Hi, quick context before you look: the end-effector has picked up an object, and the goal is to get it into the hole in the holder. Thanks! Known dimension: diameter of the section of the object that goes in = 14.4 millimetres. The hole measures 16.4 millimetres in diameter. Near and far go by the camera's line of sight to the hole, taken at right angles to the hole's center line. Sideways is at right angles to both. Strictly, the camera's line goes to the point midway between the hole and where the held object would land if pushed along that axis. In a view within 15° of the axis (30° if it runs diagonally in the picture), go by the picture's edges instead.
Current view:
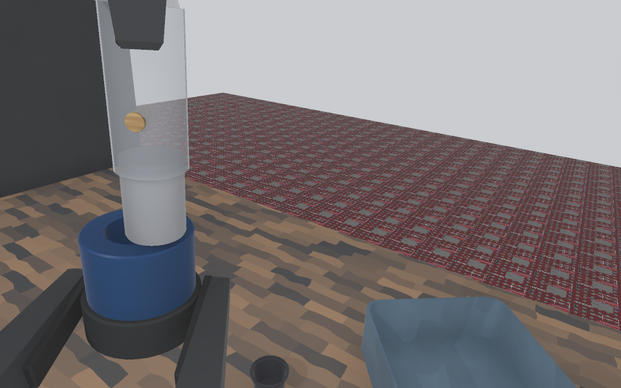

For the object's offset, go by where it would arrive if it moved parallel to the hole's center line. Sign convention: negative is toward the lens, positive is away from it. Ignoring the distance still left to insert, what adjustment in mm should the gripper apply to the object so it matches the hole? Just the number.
5

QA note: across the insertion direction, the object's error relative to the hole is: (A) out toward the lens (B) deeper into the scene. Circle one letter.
A

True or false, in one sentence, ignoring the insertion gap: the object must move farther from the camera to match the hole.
True, it must move farther from the camera.

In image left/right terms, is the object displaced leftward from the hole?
No

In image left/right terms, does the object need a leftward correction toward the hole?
Yes

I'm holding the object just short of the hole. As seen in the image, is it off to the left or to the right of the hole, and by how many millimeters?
To the right, 4 mm
